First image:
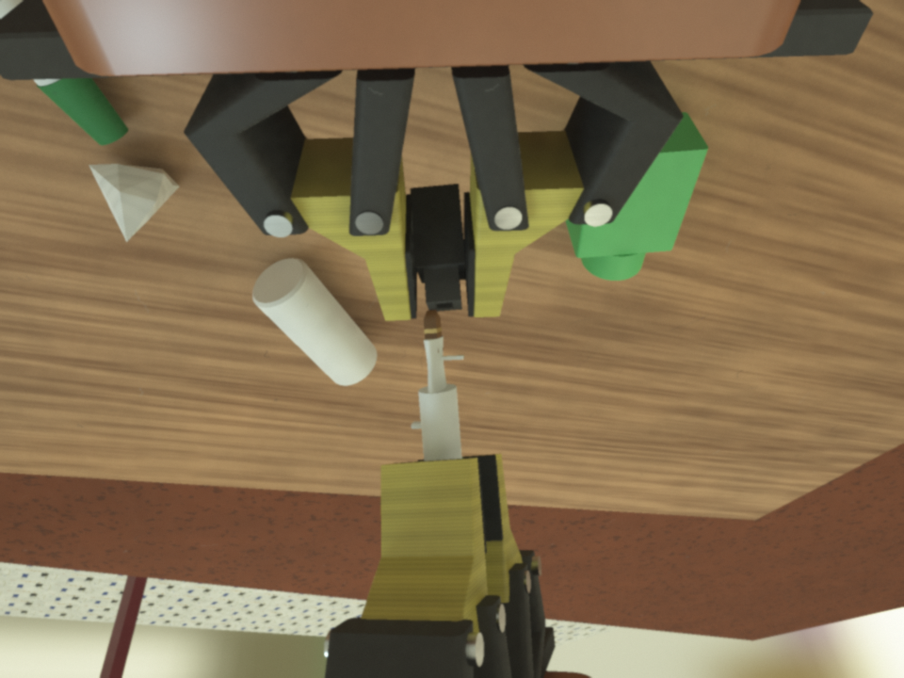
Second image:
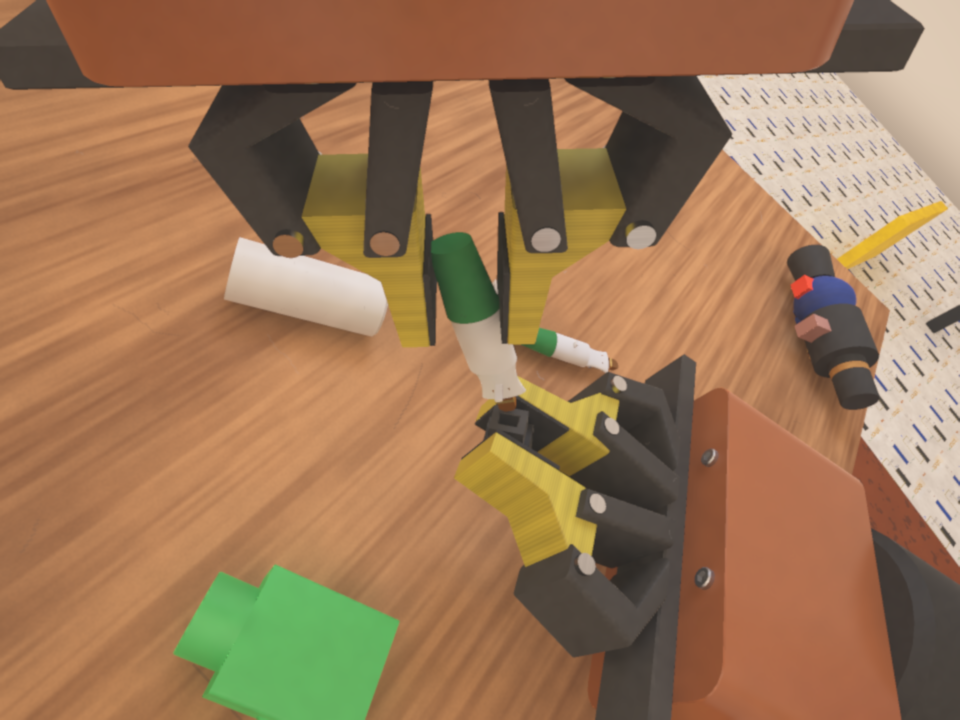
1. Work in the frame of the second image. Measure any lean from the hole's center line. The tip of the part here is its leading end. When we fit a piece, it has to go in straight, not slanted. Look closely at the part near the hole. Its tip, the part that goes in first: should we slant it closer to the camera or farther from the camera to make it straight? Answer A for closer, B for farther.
B
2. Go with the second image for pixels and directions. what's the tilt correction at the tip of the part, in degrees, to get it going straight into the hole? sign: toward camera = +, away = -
-3°
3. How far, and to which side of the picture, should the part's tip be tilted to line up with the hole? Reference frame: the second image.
15° to the left
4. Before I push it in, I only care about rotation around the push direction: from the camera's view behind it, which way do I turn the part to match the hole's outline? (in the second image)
Clockwise
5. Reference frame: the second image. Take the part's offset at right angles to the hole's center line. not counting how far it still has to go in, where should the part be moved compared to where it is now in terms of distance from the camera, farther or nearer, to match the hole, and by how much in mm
nearer, 2.8 mm
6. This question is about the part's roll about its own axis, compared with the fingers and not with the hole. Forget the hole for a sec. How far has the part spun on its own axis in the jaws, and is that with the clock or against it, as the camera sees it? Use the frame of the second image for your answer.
5 degrees with the clock
